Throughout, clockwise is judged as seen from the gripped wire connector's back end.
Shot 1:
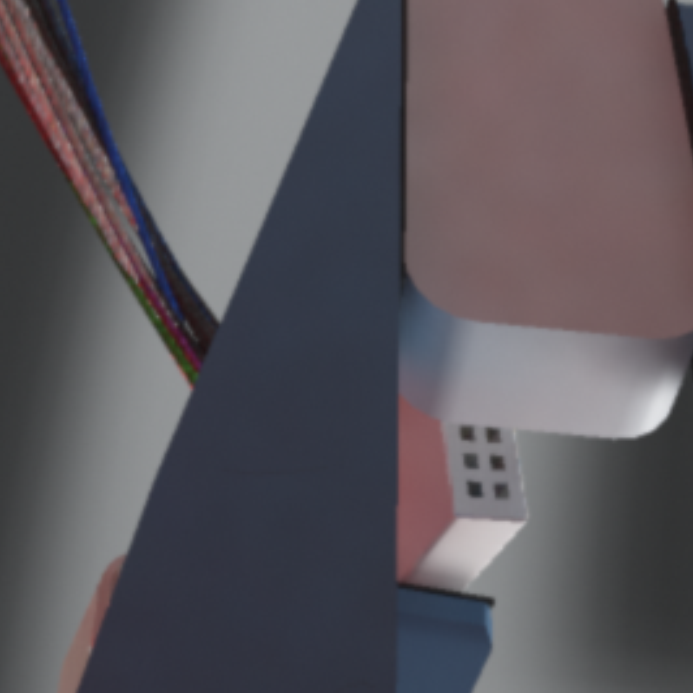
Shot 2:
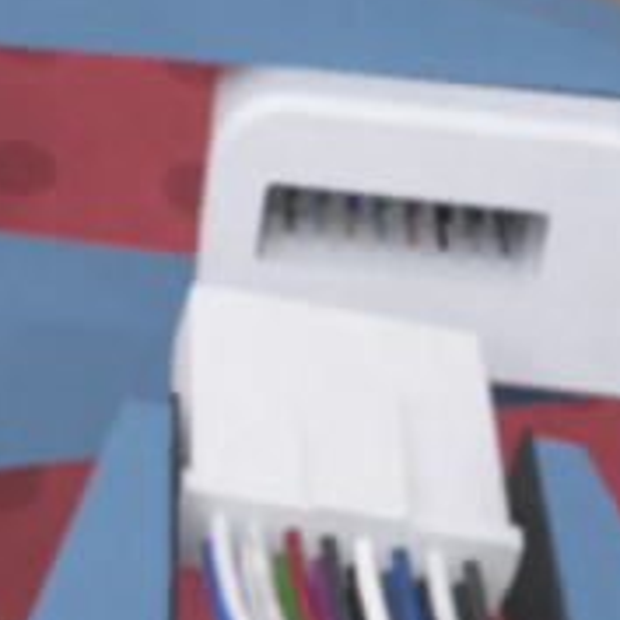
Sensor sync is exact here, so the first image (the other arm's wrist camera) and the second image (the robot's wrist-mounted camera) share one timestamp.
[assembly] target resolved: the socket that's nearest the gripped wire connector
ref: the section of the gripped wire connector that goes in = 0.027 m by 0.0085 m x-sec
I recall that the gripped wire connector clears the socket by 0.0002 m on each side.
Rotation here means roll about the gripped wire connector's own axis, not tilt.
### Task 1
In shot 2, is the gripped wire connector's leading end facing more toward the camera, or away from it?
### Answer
away
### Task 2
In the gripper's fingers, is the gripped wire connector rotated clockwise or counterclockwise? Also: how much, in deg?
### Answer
6° clockwise
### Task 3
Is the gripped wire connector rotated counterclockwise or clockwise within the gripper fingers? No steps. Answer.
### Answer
clockwise
